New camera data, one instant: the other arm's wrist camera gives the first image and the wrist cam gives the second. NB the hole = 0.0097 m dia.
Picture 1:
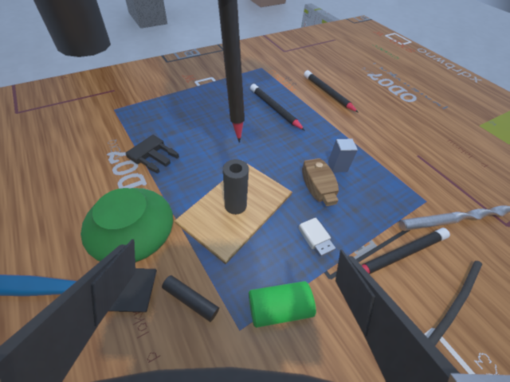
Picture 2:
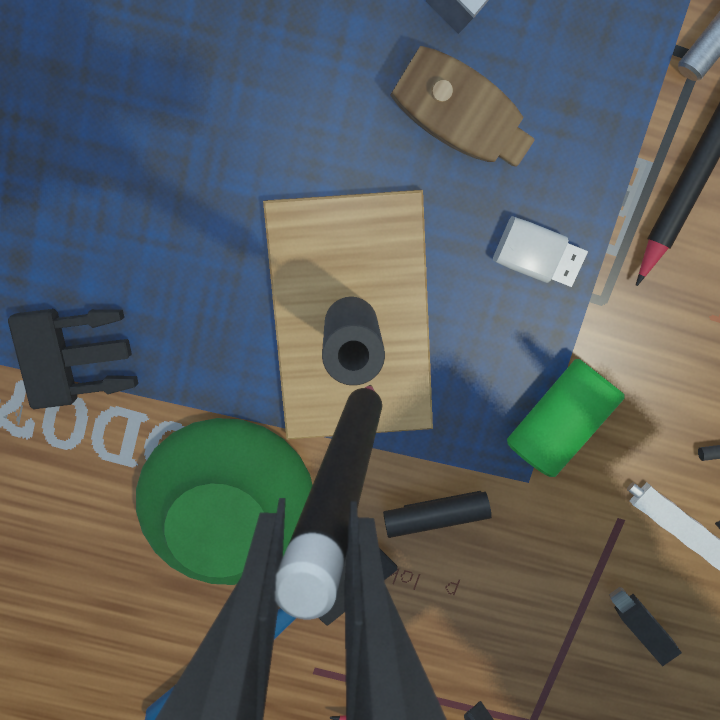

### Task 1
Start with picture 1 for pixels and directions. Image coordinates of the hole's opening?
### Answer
(235, 168)
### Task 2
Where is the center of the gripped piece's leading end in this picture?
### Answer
(239, 142)
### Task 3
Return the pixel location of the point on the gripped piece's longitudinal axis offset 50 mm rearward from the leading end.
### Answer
(232, 64)
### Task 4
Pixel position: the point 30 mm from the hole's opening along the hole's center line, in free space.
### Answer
(236, 137)
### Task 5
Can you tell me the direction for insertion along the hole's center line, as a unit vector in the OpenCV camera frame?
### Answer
[-0.06, 0.62, 0.78]
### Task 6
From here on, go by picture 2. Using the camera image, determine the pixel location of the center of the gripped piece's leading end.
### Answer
(370, 386)
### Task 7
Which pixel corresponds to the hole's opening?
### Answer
(353, 355)
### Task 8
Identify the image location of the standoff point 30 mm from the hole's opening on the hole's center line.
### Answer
(355, 384)
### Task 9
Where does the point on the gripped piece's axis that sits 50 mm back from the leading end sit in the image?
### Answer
(348, 453)
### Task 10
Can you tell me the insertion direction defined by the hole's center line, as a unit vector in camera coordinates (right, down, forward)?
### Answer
[-0.03, -0.26, 0.96]
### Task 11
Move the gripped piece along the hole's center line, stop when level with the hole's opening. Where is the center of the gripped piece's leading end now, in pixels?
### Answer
(366, 358)
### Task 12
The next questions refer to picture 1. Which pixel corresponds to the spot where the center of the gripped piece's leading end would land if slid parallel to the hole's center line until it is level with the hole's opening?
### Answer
(238, 171)
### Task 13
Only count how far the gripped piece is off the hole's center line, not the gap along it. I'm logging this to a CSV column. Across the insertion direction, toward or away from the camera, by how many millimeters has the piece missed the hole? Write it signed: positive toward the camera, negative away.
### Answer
3.6
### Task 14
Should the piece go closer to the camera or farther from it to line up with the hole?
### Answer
Farther
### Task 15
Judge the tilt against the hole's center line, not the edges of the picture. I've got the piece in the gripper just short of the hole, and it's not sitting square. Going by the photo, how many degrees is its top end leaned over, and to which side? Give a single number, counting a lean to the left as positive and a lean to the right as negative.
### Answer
5°
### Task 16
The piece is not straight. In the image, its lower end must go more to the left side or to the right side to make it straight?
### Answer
left
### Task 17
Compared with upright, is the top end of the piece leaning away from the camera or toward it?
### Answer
away
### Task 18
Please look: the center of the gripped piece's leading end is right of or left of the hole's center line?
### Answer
right
